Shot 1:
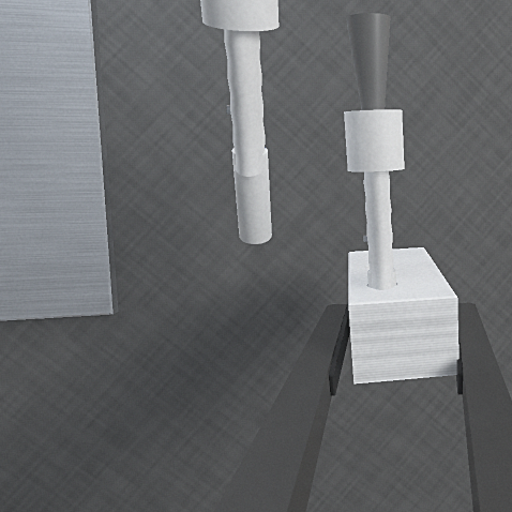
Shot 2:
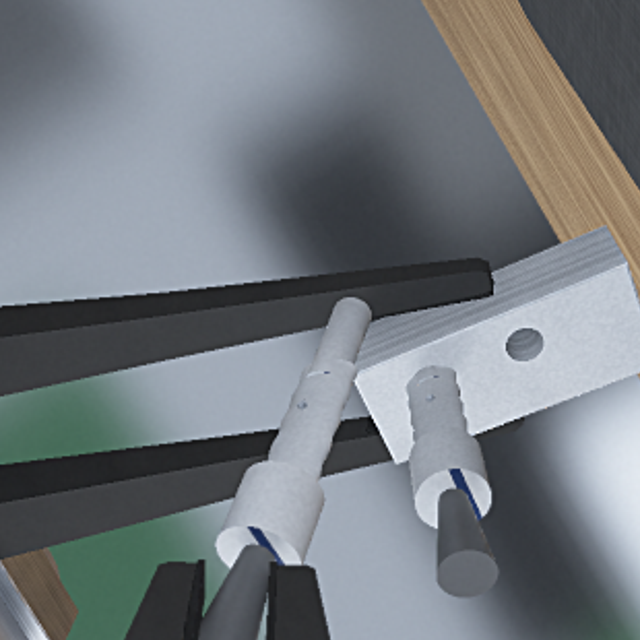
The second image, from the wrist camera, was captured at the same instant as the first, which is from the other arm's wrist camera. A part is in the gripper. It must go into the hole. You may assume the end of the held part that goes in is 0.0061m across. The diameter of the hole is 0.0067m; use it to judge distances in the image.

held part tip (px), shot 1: (255,236)
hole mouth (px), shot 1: (378,266)
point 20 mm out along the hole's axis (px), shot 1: (373,184)
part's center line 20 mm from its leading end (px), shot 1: (249,139)
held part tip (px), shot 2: (353,312)
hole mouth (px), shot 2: (524,344)
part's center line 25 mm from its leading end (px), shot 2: (311,419)
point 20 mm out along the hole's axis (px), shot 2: (545,403)
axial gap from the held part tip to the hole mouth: 12.8 mm
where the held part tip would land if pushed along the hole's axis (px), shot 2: (350,278)
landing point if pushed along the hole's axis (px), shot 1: (262,298)

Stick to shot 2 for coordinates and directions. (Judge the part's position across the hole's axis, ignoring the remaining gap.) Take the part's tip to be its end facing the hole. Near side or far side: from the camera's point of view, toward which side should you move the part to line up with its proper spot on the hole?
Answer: Far side

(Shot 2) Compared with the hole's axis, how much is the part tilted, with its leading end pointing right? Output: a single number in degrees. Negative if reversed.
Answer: 19

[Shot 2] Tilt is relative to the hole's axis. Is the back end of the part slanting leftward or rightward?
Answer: It slants leftward.

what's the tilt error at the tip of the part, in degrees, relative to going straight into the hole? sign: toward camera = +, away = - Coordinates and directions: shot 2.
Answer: +9°

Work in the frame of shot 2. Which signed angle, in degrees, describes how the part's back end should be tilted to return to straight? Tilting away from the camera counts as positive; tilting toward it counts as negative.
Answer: -9°
